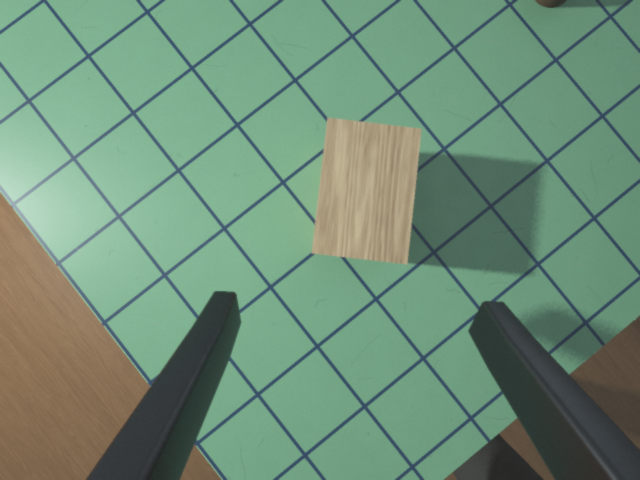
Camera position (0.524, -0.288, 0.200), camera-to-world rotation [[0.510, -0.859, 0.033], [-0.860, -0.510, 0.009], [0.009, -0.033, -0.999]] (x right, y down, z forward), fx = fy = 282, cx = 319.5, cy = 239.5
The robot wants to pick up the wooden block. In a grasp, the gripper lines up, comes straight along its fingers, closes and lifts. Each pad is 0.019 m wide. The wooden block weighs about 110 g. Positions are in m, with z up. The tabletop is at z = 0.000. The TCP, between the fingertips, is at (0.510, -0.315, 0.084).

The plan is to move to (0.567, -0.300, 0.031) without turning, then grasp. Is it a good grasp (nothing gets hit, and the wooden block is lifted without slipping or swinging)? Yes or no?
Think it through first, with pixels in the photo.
Open fingertips: (290, 194) and (449, 200)
Their height above the table: 0.031 m
Way in: clear.
The fingers overlap it by 0.026 m from their tips.
Width at the pads: 0.052 m
Once gripped, the pads press on it head-on.
Weight: about 110 g
Center of mass: (360, 198)
The pads can hold that.
Answer: Yes

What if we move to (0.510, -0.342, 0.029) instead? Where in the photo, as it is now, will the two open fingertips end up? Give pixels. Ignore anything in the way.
(303, 312) and (462, 318)

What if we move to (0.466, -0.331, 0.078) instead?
(221, 414) and (448, 422)

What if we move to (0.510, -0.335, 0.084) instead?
(280, 333) and (516, 342)

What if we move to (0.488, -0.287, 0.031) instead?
(204, 297) and (365, 303)
